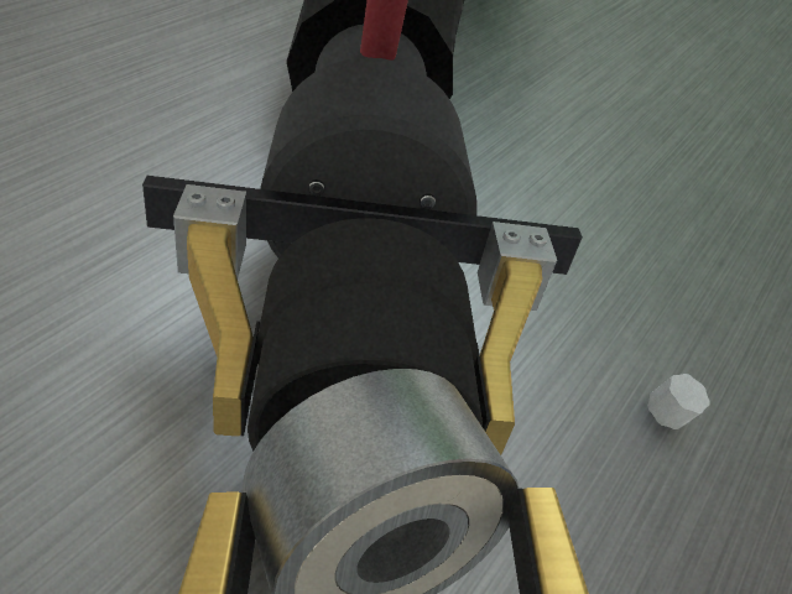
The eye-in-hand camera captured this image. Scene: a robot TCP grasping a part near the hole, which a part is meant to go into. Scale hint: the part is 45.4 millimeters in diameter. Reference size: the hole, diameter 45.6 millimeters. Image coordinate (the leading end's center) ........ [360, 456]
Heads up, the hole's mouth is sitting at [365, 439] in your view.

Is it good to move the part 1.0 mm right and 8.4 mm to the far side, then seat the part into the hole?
Not yet. Swing the part's tail end 22 degrees left, pivoting on its leading end. Then make that move, and guide it straight in.

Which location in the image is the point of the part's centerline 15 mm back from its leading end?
[390, 522]

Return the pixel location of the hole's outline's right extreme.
[472, 440]

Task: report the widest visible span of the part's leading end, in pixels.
239 px

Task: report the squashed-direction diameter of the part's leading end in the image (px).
136 px

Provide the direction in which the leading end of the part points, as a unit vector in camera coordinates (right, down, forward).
[-0.39, -0.59, 0.70]

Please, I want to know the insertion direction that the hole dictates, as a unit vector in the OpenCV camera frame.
[-0.02, -0.65, 0.76]

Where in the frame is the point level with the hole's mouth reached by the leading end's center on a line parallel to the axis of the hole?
[361, 414]

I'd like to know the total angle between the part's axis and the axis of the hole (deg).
22 degrees
